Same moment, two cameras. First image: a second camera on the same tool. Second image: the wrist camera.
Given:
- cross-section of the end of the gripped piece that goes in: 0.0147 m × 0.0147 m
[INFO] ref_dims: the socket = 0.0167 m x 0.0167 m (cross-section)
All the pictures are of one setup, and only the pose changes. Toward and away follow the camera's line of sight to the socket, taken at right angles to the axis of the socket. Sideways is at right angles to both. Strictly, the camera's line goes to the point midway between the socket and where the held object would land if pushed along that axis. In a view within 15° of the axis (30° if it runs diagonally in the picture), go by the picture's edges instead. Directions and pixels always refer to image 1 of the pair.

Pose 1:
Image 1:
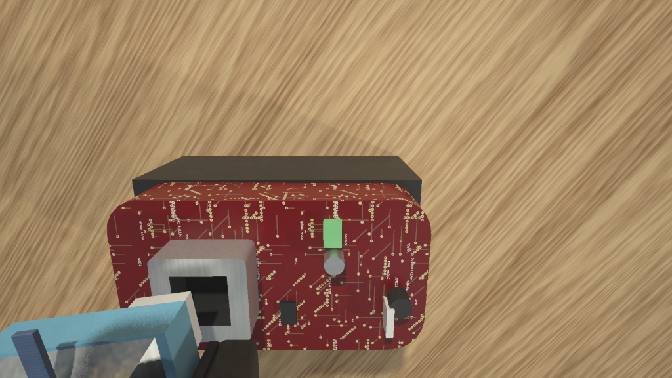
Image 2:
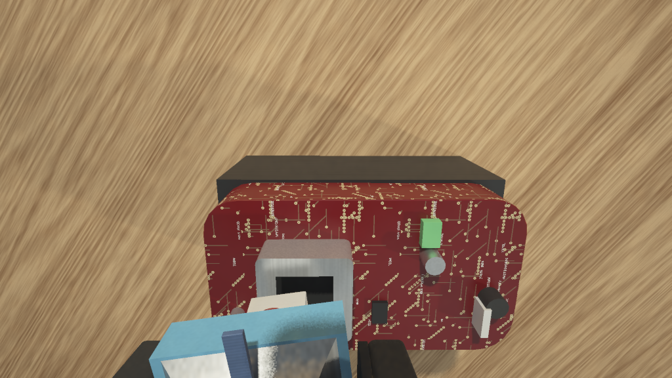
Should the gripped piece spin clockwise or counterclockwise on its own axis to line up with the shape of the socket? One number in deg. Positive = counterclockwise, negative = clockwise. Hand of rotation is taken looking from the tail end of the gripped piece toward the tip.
-7
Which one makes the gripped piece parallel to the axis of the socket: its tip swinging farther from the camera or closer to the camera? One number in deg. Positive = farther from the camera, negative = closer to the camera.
-2
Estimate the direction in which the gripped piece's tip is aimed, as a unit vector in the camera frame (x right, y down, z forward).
[-0.05, -0.25, 0.97]

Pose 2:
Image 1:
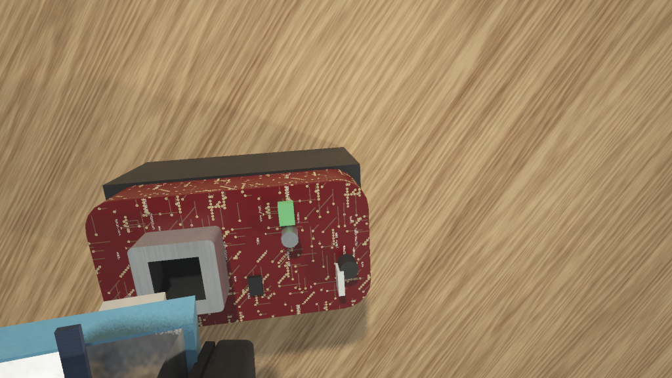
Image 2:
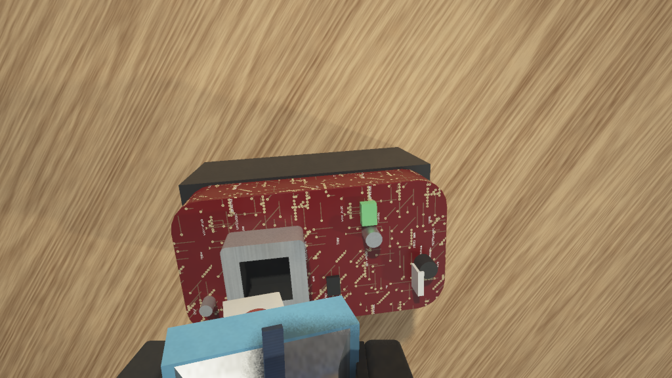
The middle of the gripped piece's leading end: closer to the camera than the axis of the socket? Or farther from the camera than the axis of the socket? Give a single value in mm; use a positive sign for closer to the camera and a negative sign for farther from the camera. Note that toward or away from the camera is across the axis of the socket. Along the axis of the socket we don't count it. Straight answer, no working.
2.1
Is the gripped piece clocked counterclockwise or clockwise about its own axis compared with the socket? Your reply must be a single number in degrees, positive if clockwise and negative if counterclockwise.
3
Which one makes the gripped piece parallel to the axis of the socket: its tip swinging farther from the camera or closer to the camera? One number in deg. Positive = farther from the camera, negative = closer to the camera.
-7
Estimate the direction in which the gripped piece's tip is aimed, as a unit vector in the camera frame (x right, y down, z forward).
[-0.32, -0.24, 0.91]
